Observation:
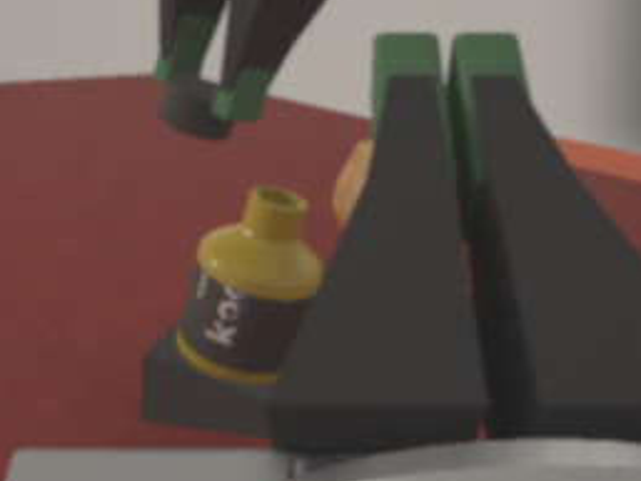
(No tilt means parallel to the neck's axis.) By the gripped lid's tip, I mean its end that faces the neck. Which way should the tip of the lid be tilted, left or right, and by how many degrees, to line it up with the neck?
Right, 5 degrees
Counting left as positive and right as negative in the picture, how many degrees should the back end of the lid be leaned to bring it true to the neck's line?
5°
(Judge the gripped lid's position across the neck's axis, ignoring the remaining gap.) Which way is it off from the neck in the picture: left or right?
Left
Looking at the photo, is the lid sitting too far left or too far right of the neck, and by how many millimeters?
Too far left, 35 mm
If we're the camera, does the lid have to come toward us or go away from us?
toward us
